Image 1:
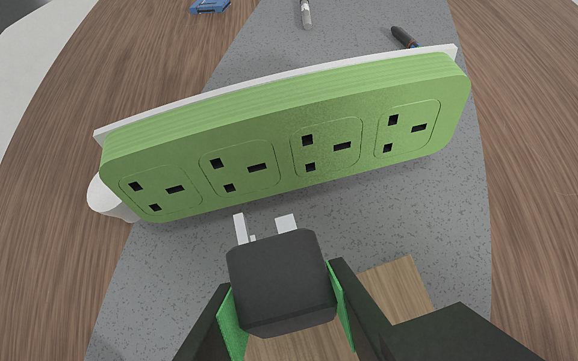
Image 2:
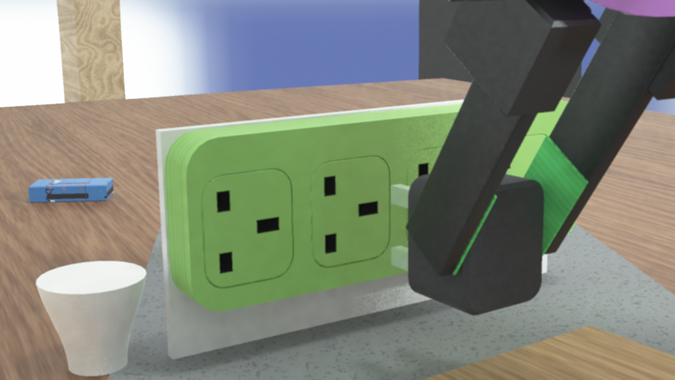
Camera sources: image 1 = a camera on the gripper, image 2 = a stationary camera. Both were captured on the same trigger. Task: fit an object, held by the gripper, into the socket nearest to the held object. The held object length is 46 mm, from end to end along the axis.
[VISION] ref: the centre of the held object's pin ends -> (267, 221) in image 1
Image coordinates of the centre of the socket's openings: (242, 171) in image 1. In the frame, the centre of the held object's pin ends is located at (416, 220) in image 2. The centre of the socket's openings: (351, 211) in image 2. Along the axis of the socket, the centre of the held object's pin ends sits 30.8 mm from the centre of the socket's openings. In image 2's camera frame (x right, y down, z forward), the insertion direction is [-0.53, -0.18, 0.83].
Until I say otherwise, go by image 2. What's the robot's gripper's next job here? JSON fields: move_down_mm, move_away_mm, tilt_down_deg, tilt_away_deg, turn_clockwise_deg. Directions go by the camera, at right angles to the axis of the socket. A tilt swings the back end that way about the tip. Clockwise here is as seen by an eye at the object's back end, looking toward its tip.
{"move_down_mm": 4.7, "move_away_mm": -5.8, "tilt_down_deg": 1, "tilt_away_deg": -1, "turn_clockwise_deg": 0}
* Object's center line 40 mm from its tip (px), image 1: (290, 311)
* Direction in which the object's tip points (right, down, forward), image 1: [-0.25, -0.80, 0.55]
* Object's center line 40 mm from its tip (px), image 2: (494, 244)
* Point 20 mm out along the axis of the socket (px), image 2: (382, 222)
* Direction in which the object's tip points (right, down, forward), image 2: [-0.56, -0.16, 0.82]
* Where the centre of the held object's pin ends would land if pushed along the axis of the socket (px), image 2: (367, 203)
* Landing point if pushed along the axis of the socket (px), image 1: (255, 165)
